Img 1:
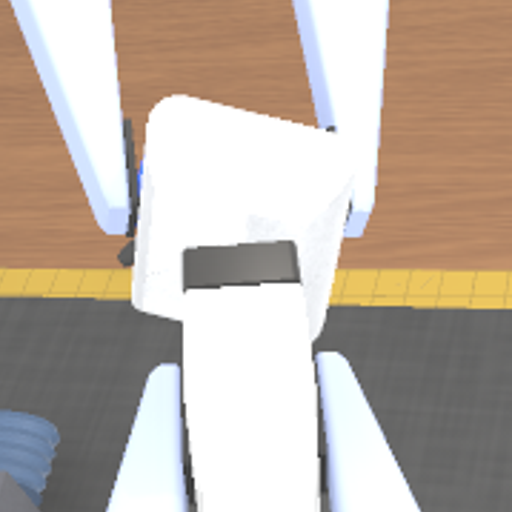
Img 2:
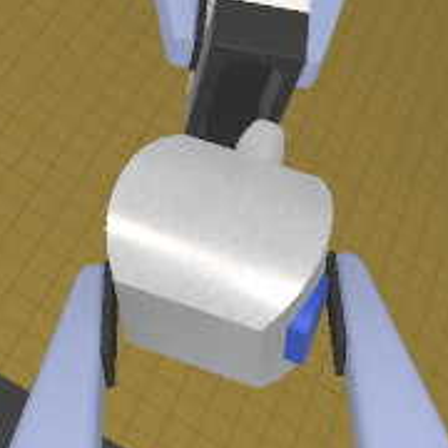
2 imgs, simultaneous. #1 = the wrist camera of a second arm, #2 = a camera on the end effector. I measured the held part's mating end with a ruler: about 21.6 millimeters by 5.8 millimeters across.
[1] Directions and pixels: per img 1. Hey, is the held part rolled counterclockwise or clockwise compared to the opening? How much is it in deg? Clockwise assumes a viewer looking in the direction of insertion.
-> Counterclockwise, 11°

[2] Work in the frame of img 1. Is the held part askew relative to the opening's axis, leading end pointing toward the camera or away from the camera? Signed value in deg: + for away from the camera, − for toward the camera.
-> -1

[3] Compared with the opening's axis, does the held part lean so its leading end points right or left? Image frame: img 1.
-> Left

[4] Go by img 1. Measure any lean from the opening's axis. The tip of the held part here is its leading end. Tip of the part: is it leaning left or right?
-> Left.

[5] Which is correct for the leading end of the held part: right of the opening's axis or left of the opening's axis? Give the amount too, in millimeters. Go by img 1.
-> Left, 4.6 mm

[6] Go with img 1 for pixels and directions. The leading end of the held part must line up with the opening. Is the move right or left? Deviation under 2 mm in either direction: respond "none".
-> Right

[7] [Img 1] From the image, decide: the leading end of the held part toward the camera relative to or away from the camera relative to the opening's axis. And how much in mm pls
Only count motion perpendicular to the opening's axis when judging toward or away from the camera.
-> Toward, 0.1 mm
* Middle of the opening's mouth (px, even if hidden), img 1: (246, 337)
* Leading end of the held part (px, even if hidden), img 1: (207, 302)
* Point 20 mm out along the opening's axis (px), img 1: (239, 245)
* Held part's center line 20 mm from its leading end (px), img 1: (243, 217)
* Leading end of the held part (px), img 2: (267, 154)
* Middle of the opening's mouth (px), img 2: (240, 105)
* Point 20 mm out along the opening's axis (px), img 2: (229, 226)
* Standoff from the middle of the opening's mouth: 7.6 mm
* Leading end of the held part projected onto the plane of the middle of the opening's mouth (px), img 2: (271, 110)
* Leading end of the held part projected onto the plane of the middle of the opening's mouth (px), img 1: (208, 339)

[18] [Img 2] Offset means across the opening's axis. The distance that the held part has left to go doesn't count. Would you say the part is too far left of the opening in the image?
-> No

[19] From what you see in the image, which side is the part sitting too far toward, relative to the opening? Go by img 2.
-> The right

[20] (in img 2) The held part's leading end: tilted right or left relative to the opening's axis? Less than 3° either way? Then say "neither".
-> Right

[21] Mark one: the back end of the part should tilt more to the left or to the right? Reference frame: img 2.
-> right
